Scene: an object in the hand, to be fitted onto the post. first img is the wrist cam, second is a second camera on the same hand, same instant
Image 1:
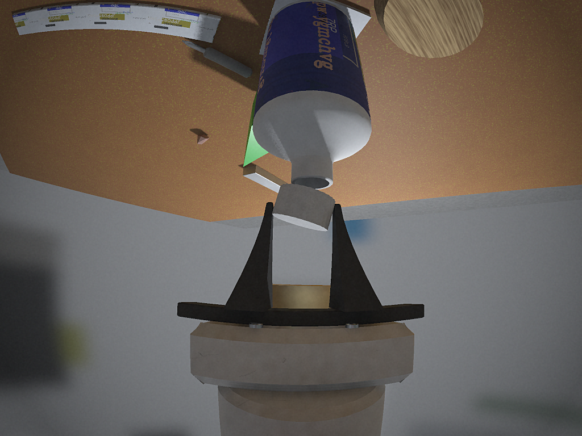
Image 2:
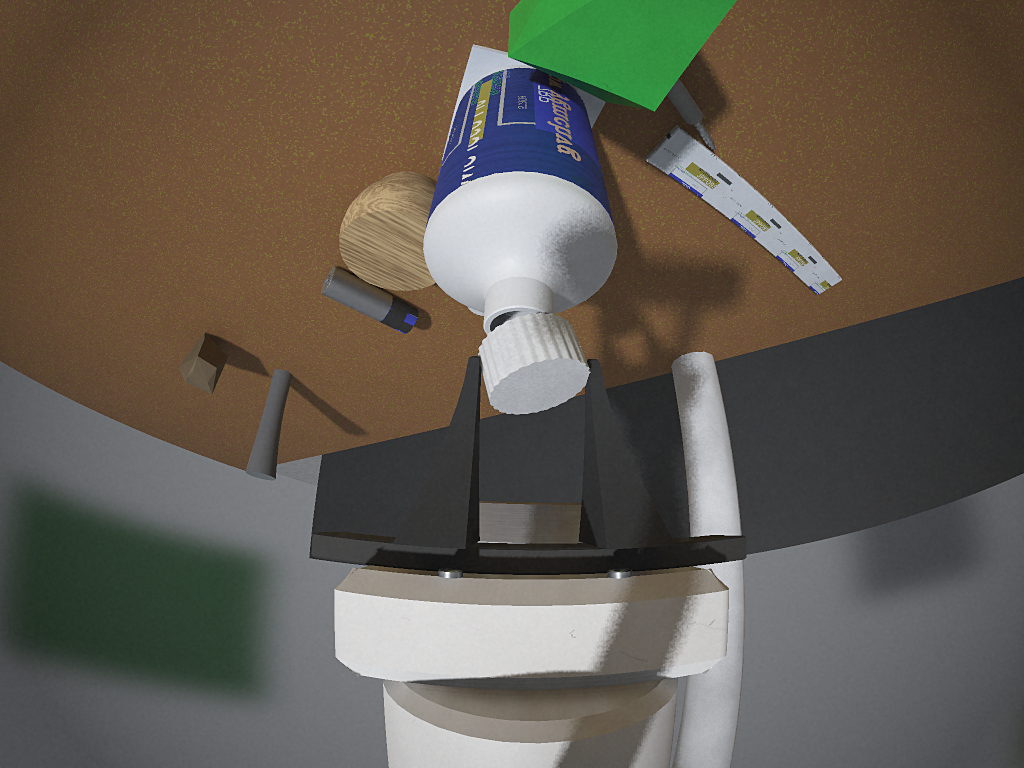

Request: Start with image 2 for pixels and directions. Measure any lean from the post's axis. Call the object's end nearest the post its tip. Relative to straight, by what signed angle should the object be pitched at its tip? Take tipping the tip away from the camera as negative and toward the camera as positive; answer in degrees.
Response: +3°

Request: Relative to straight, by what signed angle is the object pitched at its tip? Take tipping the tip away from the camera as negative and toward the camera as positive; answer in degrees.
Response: -3°

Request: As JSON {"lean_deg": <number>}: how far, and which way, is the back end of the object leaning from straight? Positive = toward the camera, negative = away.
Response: {"lean_deg": 3}

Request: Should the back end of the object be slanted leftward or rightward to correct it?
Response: It should be slanted leftward.

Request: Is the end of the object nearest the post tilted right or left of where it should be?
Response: left

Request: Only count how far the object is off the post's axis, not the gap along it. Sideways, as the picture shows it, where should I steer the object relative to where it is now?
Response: Further left
